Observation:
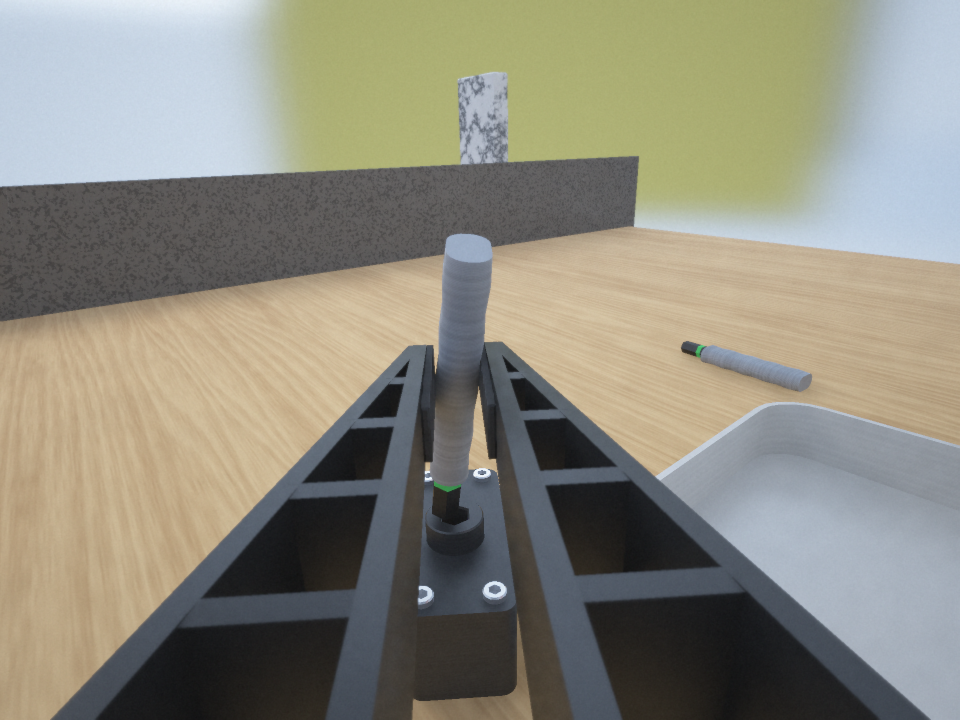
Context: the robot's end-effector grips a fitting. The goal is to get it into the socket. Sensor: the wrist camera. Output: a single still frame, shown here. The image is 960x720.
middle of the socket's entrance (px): [454, 514]
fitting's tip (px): [444, 509]
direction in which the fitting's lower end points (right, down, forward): [-0.10, 0.82, 0.56]
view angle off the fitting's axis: 41°
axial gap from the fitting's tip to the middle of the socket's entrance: 1.4 mm
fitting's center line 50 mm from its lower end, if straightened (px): [435, 348]
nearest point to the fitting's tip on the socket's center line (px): [454, 510]
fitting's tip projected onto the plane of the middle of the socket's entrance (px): [445, 513]

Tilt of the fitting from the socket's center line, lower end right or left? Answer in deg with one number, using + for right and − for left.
-6

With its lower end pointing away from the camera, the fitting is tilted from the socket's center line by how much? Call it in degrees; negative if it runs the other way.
14

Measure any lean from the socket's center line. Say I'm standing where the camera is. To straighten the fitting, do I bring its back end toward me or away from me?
Away

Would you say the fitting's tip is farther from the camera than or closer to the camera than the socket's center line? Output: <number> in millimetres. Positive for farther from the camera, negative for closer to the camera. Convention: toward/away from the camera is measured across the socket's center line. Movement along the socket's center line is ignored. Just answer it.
1.0

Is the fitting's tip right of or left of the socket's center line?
left
